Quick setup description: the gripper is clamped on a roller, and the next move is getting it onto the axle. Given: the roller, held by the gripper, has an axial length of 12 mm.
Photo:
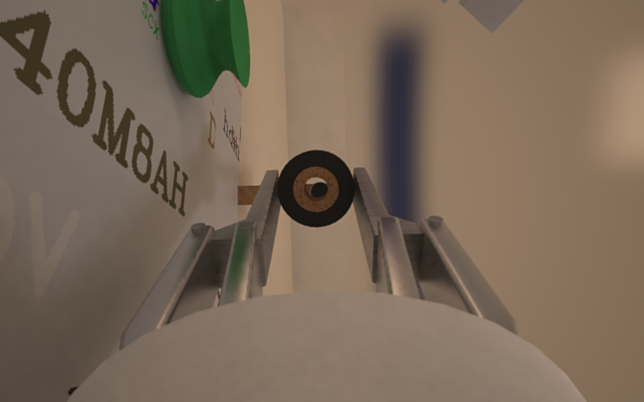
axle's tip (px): (320, 191)
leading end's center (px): (317, 186)
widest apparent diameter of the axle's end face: 16 px
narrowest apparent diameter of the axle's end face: 16 px
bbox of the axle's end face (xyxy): [312, 183, 328, 199]
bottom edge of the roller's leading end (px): (317, 221)
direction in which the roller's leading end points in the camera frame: [0.03, -0.16, 0.99]
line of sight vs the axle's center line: 1°

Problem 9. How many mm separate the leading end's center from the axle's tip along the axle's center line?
Hard to tell from nearly end-on: about 0 to 17 mm. A look from the side would settle it.
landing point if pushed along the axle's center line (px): (317, 186)
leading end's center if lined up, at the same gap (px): (320, 191)

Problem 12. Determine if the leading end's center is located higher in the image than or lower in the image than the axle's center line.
higher

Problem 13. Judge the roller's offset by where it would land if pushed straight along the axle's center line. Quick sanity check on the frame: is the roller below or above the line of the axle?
Above

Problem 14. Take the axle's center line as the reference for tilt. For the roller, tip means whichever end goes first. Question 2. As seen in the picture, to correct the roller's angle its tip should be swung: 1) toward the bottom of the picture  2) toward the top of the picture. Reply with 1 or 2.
1

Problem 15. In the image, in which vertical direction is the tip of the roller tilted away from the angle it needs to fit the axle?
Up

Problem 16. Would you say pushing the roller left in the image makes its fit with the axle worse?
Yes

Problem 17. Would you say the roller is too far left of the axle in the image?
Yes

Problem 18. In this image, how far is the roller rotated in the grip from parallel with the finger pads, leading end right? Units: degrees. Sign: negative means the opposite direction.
+3
